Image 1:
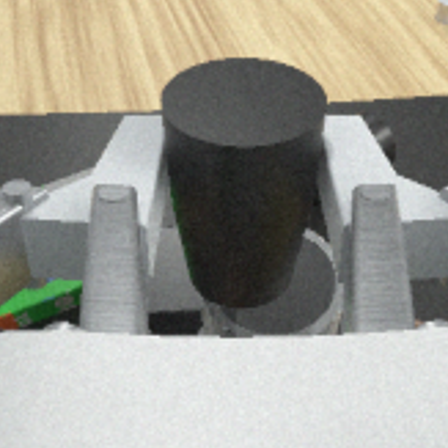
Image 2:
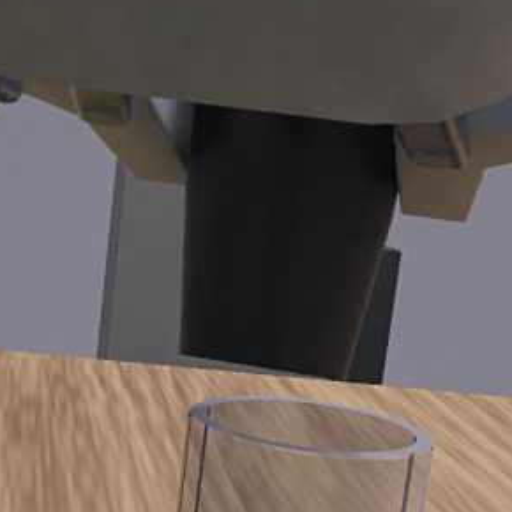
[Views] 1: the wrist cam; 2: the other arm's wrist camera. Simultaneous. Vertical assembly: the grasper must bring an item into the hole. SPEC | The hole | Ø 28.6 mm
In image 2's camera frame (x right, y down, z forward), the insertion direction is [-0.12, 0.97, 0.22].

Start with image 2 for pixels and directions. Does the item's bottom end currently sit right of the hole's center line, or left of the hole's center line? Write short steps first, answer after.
Bottom at (261, 368), hole at (311, 423)
Gap along the axis ≈ 6.8 mm
Pushed straight in, it lands at (255, 417)
Its miss has a component of 56.1 px left
Scale that way ≈ 7.42 px/mm
Offset = 56.1 / 7.42 = 7.6 mm
Answer: left
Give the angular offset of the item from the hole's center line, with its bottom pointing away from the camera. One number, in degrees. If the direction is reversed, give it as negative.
-10
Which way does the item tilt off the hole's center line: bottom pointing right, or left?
left
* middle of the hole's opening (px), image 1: (273, 279)
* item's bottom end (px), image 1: (241, 269)
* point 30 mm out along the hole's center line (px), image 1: (280, 198)
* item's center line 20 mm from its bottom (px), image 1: (242, 201)
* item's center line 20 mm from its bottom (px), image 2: (285, 219)
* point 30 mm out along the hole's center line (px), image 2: (341, 200)
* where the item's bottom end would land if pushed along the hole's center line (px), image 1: (240, 285)
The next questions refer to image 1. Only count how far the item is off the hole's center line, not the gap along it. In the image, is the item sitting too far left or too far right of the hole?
Left
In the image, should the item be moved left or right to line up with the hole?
Right
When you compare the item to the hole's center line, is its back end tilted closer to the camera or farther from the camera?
farther
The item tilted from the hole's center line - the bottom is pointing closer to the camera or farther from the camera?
closer
